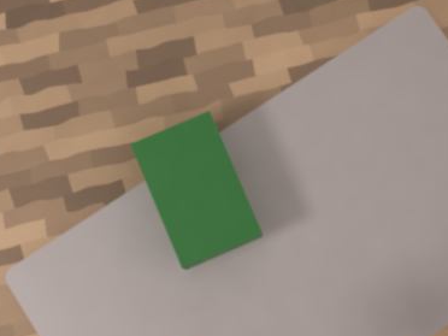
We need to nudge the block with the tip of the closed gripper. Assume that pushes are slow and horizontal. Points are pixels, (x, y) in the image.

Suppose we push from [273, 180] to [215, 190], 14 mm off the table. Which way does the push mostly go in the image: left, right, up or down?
left

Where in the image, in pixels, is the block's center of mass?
[197, 191]

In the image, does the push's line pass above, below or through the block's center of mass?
Through it

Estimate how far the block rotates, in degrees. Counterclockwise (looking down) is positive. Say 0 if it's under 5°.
0
